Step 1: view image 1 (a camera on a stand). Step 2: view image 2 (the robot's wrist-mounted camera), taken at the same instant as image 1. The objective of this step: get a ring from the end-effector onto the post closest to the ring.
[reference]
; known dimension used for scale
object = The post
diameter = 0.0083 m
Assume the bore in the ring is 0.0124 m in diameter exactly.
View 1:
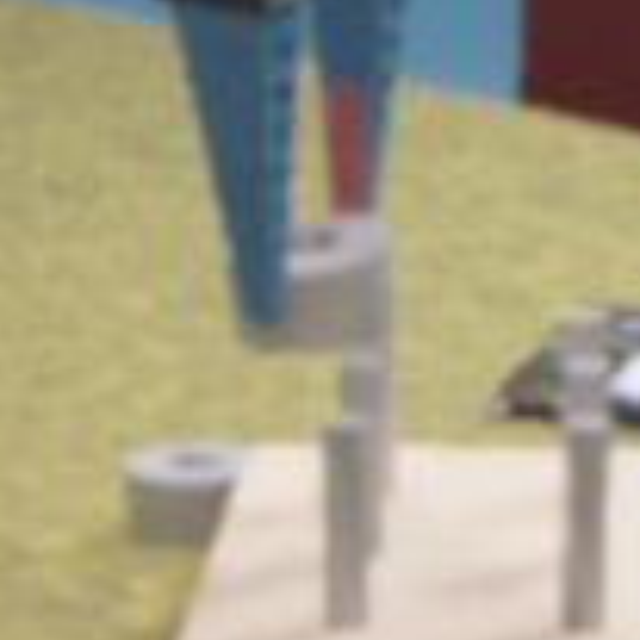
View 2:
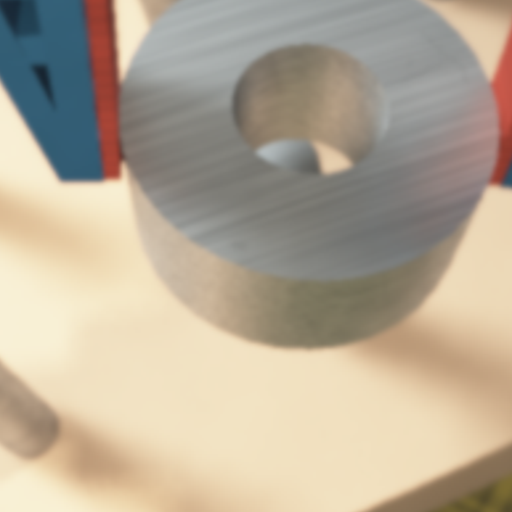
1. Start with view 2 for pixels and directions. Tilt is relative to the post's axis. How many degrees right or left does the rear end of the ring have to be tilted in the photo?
10° left.
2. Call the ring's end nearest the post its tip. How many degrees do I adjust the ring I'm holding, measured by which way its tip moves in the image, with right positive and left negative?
10°
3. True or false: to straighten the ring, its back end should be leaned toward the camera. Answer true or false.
false
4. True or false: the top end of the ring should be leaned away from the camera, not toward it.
True
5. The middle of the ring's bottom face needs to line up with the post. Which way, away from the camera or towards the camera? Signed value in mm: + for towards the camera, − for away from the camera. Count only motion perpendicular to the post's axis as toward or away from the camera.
-8
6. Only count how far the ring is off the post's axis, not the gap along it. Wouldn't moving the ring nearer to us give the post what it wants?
No
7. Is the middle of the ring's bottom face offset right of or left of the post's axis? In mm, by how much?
1 mm right
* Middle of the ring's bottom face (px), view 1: (316, 324)
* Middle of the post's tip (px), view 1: (360, 362)
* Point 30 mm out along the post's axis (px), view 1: (358, 190)
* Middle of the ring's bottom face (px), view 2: (298, 196)
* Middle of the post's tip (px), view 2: (279, 165)
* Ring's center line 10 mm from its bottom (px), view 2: (306, 139)
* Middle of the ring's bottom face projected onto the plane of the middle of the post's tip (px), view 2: (305, 229)
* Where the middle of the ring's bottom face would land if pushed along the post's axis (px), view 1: (317, 361)
